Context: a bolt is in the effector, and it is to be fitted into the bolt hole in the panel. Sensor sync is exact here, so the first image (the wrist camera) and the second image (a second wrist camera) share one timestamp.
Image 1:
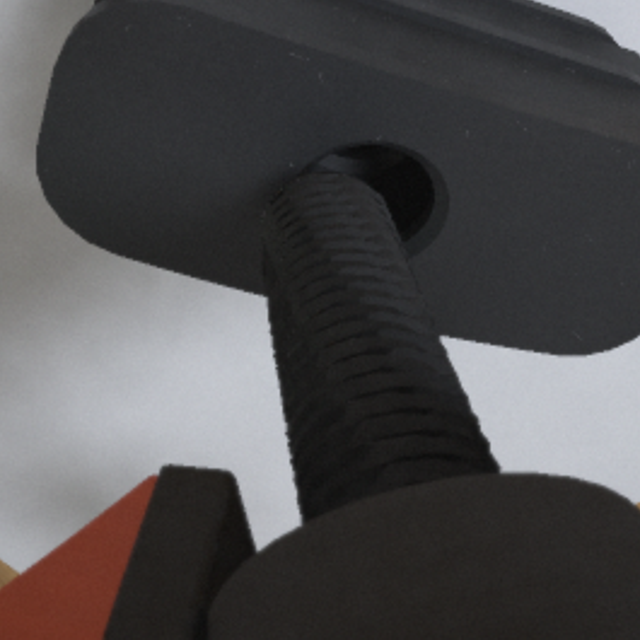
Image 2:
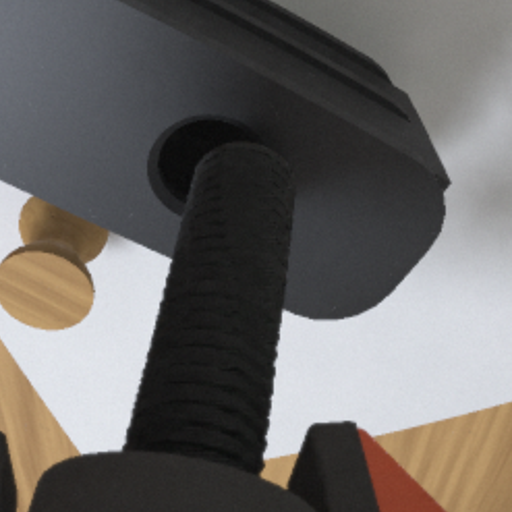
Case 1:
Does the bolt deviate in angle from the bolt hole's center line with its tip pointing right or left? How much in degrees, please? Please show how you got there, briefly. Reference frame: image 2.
Tip at [245, 180]
50 mm back along its center line: [205, 396]
If it were straight, that would be at [250, 369]
The difference has a component of 45.1 px left
At about 7.07 px/mm, that's 45.1 / 7.07 = 6.4 mm
Its rear end leans asin(6.4 / 50) = 7° that way, so its tip points right
Answer: 7° right

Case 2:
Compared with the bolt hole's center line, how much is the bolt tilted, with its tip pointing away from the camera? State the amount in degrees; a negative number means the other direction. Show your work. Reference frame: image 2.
Tip at [245, 180]
50 mm back along its center line: [205, 396]
If it were straight, that would be at [250, 369]
The difference has a component of 31.1 px away from the camera
At about 4.79 px/mm, that's 31.1 / 4.79 = 6.5 mm
Its rear end leans asin(6.5 / 50) = 7° that way, so its tip points toward the camera
Answer: -7
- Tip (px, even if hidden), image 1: [324, 227]
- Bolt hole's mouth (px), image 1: [368, 208]
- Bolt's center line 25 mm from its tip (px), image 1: [349, 323]
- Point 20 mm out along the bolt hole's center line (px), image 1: [379, 296]
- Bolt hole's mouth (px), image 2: [209, 171]
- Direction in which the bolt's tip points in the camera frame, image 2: [0.19, -0.65, 0.73]
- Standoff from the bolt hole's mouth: 3.3 mm
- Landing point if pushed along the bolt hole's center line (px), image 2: [244, 172]
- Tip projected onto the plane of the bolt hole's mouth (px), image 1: [323, 214]

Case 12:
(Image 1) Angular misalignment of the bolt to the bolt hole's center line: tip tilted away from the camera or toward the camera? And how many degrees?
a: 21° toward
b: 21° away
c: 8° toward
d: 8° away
d

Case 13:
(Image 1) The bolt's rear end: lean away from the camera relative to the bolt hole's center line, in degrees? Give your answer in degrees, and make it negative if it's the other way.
-8
